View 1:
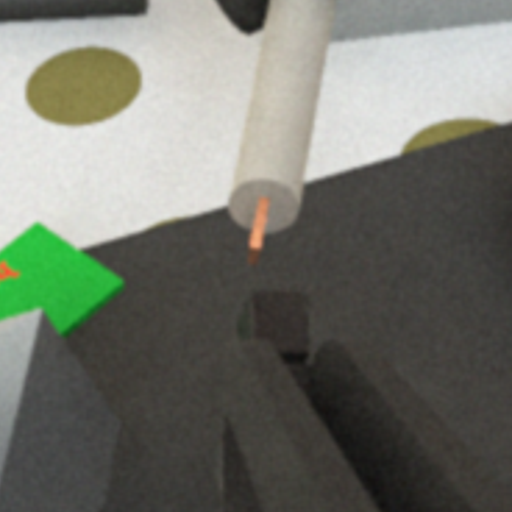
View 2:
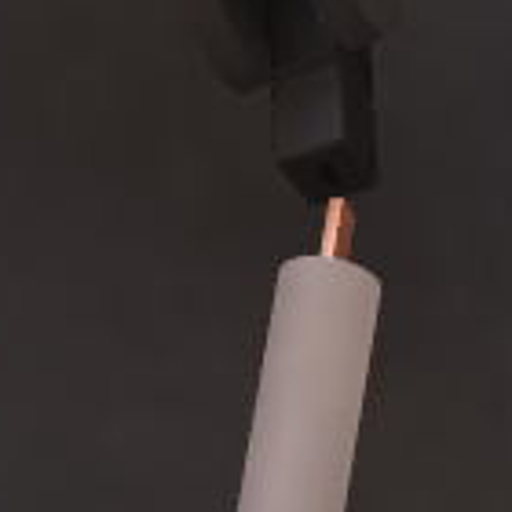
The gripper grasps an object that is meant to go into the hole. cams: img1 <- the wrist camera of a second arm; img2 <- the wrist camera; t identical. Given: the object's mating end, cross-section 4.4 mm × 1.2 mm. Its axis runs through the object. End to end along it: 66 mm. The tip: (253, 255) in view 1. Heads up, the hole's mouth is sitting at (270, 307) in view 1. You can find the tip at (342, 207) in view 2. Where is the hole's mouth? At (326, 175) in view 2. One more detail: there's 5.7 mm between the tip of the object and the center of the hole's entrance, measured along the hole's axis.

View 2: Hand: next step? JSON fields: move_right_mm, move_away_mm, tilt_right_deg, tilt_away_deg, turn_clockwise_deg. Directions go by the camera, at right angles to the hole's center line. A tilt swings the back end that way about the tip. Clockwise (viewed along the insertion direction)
{"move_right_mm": -1.3, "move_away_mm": 3.8, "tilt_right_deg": 11, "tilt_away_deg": -5, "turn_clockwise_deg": -5}
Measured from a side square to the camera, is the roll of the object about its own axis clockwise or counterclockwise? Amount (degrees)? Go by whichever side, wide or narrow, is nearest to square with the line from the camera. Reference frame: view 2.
Can't tell exactly from this view: somewhere between 2.0 degrees clockwise and 33.0 degrees counterclockwise. A closer look or another angle would help.
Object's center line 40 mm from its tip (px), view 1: (301, 12)
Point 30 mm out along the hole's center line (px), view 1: (259, 110)
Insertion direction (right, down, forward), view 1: [-0.04, 0.92, -0.38]
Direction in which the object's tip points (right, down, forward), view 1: [-0.25, 0.89, -0.38]
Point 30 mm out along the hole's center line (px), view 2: (339, 464)
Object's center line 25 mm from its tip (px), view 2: (299, 462)
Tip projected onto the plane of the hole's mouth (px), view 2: (339, 153)
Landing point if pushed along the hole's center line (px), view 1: (255, 296)
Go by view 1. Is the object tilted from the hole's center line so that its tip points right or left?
Left
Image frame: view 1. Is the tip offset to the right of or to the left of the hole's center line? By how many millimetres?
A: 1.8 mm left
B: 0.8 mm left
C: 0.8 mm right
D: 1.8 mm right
A
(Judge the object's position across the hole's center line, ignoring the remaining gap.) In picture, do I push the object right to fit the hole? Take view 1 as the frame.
Yes
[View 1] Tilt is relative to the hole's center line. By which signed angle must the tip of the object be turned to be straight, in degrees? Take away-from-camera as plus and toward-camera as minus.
+3.3°
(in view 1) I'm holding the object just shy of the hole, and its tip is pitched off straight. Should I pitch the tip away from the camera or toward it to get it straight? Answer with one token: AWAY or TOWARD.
AWAY
